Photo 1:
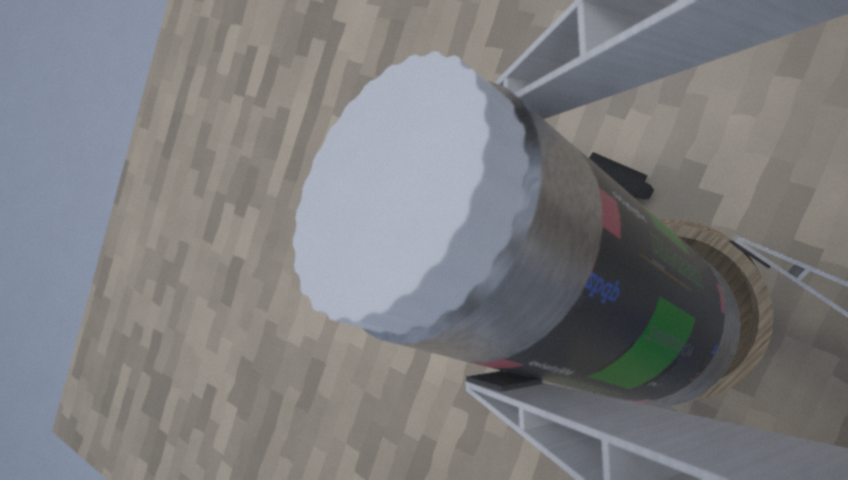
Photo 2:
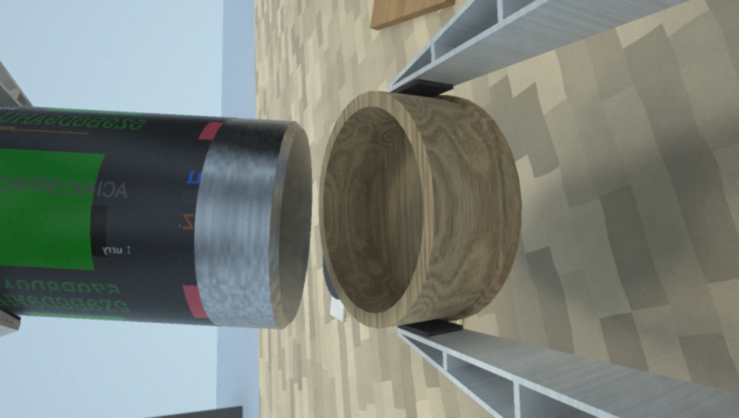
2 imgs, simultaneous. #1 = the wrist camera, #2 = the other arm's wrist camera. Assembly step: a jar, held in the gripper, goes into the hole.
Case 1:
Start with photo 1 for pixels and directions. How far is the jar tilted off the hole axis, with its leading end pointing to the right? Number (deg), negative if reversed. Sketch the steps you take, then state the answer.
Leading end at (650, 324)
50 mm back along its center line: (589, 292)
If it were straight, that would be at (642, 358)
The difference has a component of 57.3 px to the left
At about 3.39 px/mm, that's 57.3 / 3.39 = 16.9 mm
Its rear end leans asin(16.9 / 50) = 20° that way, so its leading end points to the right
Answer: 20
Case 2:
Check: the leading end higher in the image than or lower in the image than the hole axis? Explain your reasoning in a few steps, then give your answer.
Leading end at (650, 324), hole at (667, 312)
Gap along the axis ≈ 20.5 mm
Pushed straight in, it lands at (653, 314)
Its miss has a component of 2.5 px toward the bottom of the picture
Scale that way ≈ 2.33 px/mm
Offset = 2.5 / 2.33 = 1.1 mm
Answer: Lower
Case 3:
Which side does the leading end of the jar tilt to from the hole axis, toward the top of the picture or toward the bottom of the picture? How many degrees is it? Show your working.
Leading end at (650, 324)
50 mm back along its center line: (589, 292)
If it were straight, that would be at (642, 358)
The difference has a component of 56.2 px toward the top of the picture
At about 3.14 px/mm, that's 56.2 / 3.14 = 17.9 mm
Its rear end leans asin(17.9 / 50) = 21° that way, so its leading end points toward the bottom of the picture
Answer: 21° down
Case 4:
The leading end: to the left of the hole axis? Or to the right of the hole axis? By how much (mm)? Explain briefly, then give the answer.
Leading end at (650, 324), hole at (667, 312)
Gap along the axis ≈ 20.5 mm
Pushed straight in, it lands at (653, 314)
Its miss has a component of 13.9 px to the left
Scale that way ≈ 2.61 px/mm
Offset = 13.9 / 2.61 = 5.3 mm
Answer: 5.3 mm left
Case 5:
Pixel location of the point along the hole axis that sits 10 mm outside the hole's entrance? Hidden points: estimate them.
(666, 317)
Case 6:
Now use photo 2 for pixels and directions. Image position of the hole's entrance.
(363, 209)
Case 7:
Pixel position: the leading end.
(299, 224)
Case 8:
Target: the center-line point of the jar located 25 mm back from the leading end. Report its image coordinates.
(217, 220)
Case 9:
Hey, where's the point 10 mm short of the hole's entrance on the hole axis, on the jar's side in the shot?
(334, 210)
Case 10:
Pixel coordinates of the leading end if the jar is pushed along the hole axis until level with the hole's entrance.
(358, 222)
